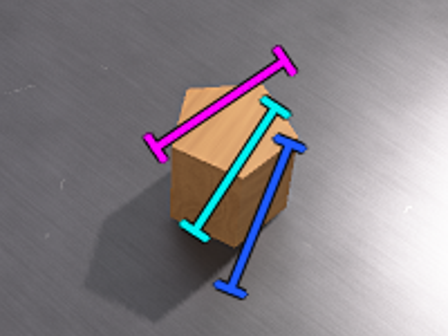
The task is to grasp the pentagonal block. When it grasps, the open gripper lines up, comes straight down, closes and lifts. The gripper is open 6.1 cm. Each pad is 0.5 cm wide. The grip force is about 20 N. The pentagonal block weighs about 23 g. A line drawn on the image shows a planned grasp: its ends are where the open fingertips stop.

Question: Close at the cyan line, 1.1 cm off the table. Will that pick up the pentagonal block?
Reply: Yes.
